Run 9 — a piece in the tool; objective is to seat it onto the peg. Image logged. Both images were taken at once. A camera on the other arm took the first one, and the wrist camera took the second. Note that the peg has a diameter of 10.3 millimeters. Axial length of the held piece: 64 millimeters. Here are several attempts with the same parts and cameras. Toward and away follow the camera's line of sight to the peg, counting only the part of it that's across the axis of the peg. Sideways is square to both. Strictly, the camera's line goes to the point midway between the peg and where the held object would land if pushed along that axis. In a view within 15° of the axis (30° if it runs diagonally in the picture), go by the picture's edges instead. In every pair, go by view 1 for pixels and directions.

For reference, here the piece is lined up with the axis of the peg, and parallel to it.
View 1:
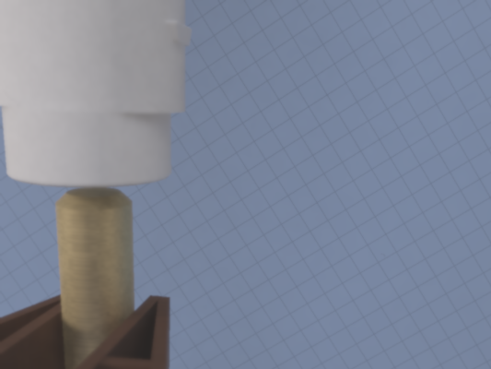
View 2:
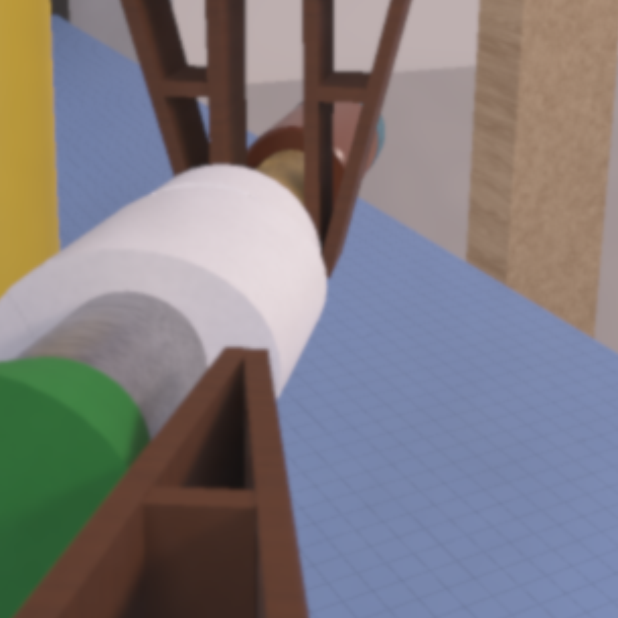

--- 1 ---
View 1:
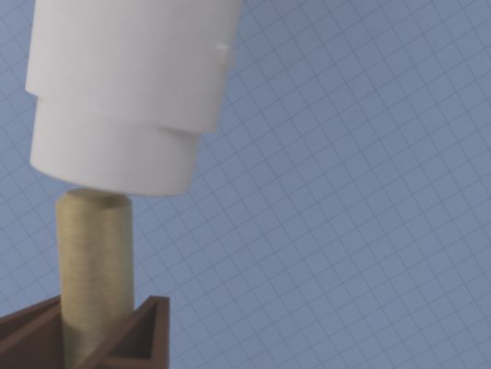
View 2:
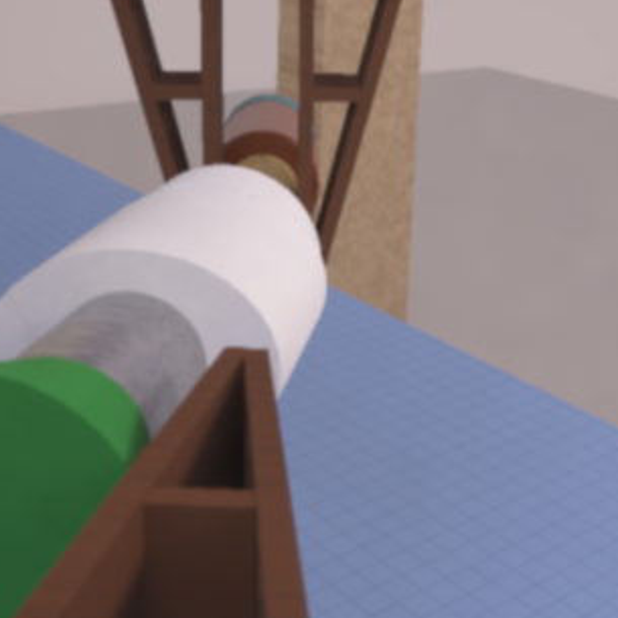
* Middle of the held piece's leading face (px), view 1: (114, 175)
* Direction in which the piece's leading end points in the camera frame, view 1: [-0.23, 0.95, 0.22]
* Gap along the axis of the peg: 3 mm

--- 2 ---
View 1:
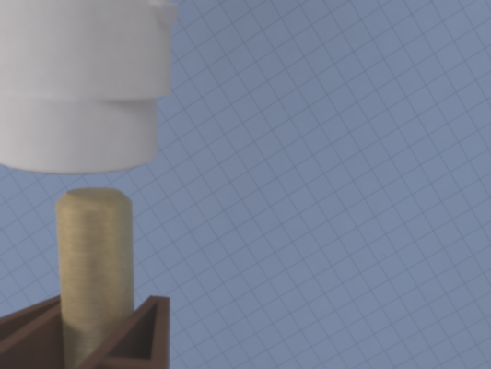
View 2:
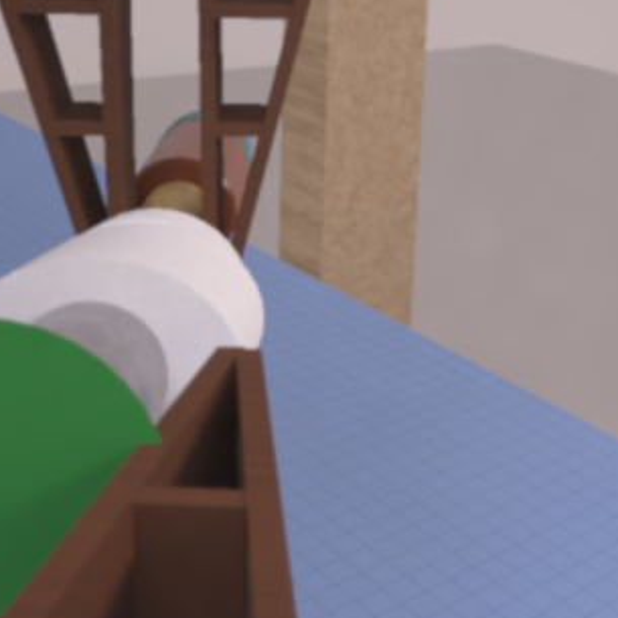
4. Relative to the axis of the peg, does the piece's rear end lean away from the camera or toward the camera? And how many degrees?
Toward, 7 deg
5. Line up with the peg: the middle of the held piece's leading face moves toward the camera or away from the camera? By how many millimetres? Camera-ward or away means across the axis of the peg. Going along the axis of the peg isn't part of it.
Toward, 1 mm
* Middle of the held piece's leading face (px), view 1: (79, 152)
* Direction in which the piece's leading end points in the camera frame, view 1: [-0.08, 0.93, 0.36]
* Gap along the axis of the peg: 5 mm

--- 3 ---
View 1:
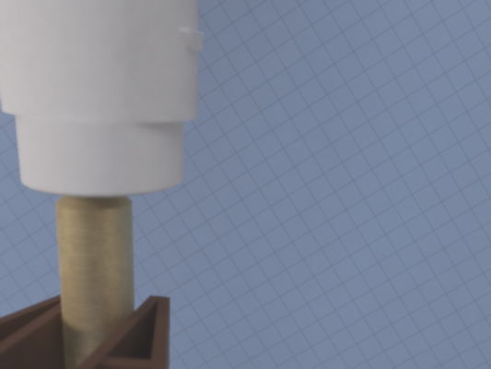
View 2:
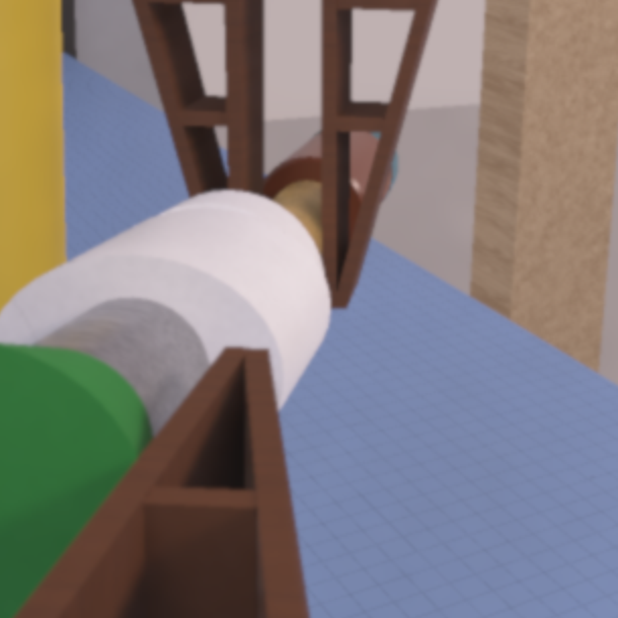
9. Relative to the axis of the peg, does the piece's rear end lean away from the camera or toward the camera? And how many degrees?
Toward, 2 deg
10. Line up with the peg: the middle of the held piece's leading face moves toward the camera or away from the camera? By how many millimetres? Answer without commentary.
Away, 1 mm
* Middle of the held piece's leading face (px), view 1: (106, 179)
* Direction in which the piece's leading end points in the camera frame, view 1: [-0.06, 0.96, 0.28]
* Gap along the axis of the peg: 2 mm
